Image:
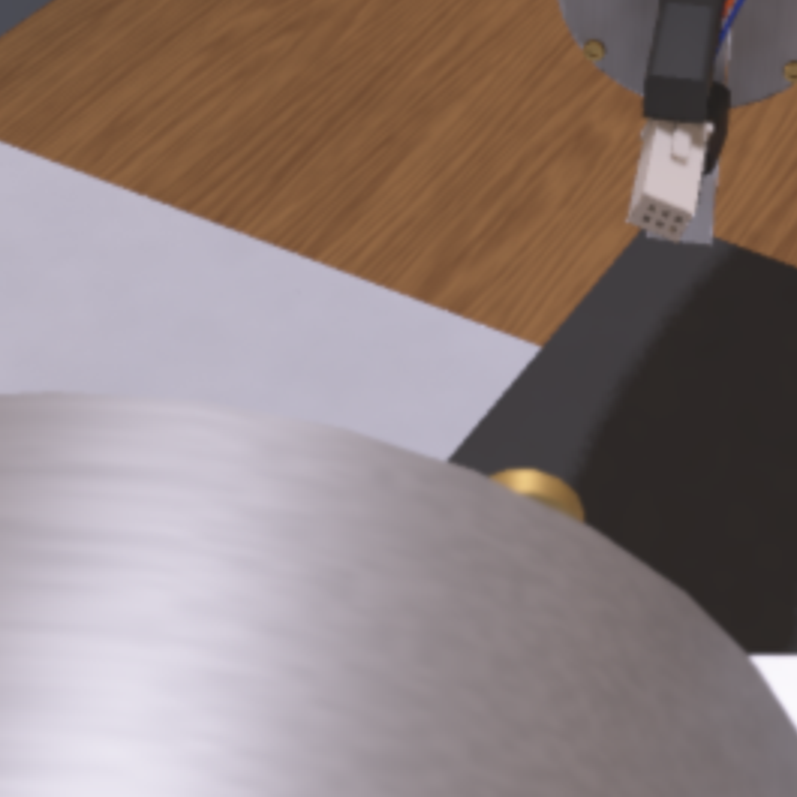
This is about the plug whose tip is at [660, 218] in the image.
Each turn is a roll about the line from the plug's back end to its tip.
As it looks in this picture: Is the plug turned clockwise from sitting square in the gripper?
yes
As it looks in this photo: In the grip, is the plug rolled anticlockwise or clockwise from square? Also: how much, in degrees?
clockwise, 20°
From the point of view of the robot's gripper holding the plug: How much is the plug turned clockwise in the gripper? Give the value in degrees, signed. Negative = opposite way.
-20
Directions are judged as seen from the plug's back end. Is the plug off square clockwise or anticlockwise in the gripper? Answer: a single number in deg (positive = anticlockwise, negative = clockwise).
+20
